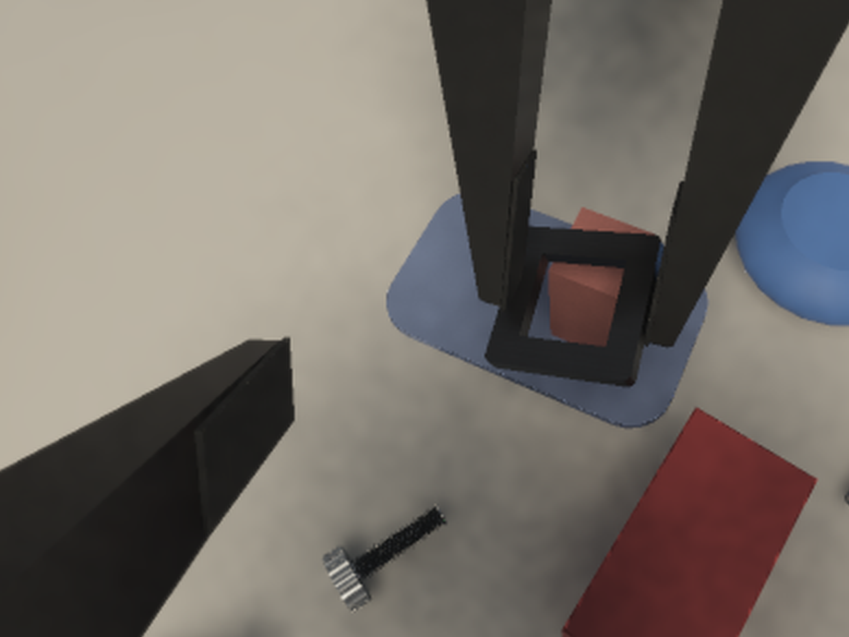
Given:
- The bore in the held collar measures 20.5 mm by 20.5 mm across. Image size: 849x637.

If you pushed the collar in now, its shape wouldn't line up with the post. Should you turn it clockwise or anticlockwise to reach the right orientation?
Turn it clockwise.

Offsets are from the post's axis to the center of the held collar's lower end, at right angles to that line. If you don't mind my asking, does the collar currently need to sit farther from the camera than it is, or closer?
farther

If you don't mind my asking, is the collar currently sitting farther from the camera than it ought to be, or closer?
closer

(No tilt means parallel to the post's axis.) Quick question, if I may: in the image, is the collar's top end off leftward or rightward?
It is off 18.7° leftward.

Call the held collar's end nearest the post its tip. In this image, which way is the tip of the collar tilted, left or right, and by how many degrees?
Right, 18.7 degrees

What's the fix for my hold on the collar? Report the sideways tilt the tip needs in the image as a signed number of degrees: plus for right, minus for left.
-18.7°

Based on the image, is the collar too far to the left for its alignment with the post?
Yes
